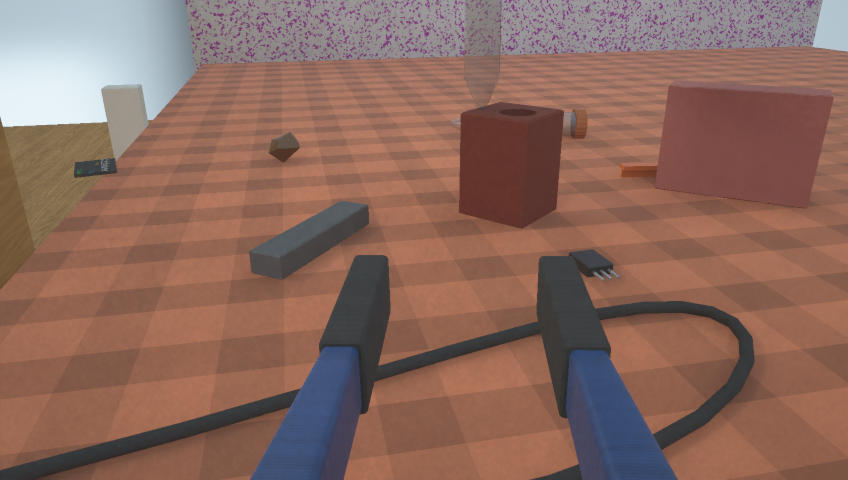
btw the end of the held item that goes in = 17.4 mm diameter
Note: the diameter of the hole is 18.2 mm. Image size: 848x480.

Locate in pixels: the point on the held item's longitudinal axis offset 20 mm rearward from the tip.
(482, 67)
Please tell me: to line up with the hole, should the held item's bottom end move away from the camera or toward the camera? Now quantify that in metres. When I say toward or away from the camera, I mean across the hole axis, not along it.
Hard to tell from this view: somewhere between 0.012 m toward and 0.001 m toward. A closer look or another angle would help.
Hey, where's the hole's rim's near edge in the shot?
(518, 116)
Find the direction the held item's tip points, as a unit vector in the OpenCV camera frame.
[0.02, 0.92, 0.39]
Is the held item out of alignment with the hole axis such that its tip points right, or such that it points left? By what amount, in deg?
1 degree right
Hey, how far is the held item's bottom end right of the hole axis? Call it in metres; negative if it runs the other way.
-0.018
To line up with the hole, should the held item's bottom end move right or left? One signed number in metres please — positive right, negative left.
+0.018
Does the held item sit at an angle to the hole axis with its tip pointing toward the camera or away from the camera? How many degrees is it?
0 degrees
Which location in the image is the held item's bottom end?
(481, 108)
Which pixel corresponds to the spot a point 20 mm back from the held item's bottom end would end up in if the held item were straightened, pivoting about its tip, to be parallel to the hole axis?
(482, 67)
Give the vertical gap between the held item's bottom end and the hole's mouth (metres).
0.000
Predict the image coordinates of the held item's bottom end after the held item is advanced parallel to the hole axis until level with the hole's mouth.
(481, 109)
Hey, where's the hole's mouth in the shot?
(517, 112)
